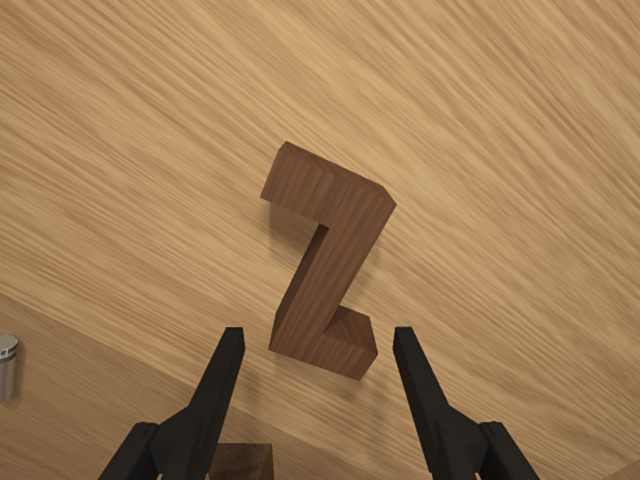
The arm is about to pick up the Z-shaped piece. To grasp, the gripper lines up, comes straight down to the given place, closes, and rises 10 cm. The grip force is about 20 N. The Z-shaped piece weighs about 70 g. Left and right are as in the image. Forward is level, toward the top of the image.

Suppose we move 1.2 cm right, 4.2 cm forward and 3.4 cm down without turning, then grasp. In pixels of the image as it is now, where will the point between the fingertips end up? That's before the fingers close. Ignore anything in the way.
(341, 231)

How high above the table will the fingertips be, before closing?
1.0 cm

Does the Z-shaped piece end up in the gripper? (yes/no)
yes

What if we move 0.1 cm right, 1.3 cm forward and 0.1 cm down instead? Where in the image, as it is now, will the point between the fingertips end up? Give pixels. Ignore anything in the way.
(321, 315)

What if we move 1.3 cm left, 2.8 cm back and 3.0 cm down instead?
(296, 341)

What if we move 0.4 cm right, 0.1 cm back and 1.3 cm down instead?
(326, 322)

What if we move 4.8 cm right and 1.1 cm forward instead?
(422, 319)

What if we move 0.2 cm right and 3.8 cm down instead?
(322, 294)
